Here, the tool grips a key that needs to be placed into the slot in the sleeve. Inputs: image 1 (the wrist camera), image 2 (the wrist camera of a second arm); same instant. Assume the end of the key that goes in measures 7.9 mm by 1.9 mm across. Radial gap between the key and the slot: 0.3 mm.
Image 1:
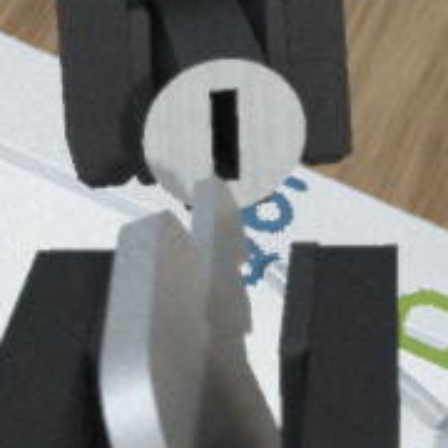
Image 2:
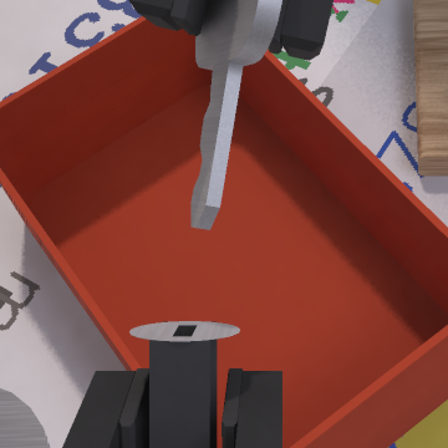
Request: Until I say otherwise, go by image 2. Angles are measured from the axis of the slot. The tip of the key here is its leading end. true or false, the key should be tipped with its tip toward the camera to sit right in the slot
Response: false
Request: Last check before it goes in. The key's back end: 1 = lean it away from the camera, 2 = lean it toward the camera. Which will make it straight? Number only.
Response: 2
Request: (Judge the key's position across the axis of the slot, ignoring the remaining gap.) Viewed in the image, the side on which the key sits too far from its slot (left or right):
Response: Right
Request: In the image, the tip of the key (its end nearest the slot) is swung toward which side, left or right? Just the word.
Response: left
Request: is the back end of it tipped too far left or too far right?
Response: right
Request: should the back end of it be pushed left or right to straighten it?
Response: left
